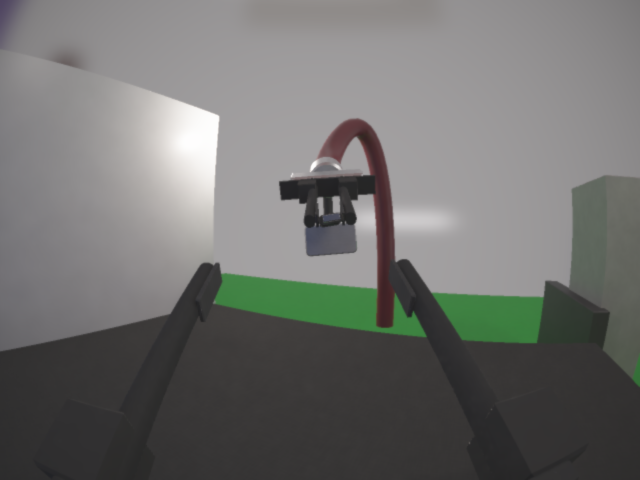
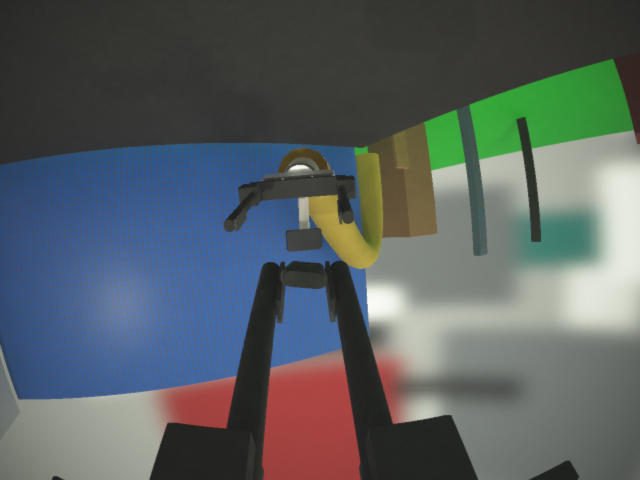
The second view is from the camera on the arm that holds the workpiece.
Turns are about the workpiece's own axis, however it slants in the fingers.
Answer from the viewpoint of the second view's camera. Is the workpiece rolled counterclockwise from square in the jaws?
no
